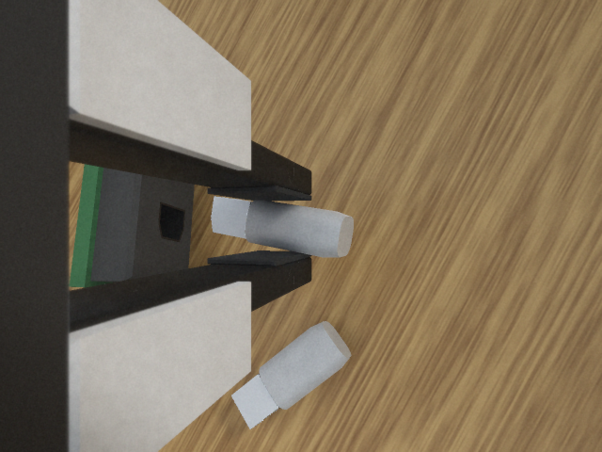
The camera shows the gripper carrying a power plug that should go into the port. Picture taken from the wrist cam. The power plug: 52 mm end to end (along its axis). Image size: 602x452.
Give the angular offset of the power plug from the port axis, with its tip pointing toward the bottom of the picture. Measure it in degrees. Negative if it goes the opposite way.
-12

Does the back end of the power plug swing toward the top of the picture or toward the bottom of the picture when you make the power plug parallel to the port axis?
up

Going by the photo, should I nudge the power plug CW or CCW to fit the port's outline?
Nudge it 10° CW.

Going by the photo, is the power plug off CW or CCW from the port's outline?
It's off 10° CCW.

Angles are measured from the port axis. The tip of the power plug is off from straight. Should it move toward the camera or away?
toward

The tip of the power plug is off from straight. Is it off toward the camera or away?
away

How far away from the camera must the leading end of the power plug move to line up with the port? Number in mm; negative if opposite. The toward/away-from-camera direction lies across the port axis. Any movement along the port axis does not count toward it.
13.9
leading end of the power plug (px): [222, 214]
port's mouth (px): [171, 223]
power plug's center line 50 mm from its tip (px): [341, 235]
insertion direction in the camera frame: [-0.94, 0.05, 0.34]
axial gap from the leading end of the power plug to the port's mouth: 35.9 mm
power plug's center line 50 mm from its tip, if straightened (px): [344, 206]
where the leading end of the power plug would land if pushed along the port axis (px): [150, 219]
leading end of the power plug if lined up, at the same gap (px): [240, 219]
